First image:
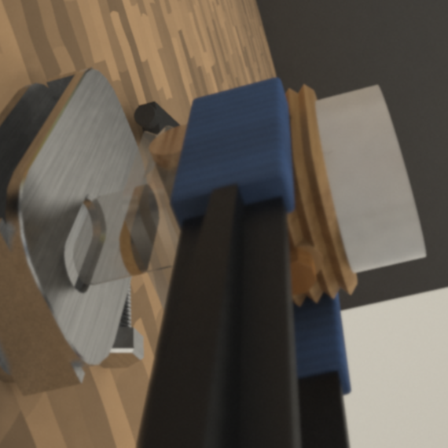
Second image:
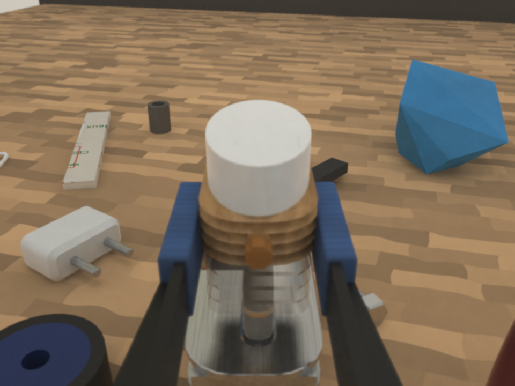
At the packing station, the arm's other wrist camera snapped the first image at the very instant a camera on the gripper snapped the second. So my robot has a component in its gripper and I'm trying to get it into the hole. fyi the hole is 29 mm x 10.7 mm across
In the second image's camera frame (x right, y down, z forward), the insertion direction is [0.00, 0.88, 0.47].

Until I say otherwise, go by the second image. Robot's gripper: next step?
It's lined up and straight, so guide it straight in.
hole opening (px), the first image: (87, 240)
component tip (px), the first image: (91, 239)
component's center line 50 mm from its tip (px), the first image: (304, 187)
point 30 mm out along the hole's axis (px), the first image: (212, 210)
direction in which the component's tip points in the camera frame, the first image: [-0.96, 0.24, 0.13]
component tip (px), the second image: (258, 313)
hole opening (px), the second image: (258, 315)
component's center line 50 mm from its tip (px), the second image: (258, 190)
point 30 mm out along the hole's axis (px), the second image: (258, 246)
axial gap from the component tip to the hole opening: 1 mm
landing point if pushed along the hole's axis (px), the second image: (258, 315)
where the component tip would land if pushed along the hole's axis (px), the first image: (87, 240)
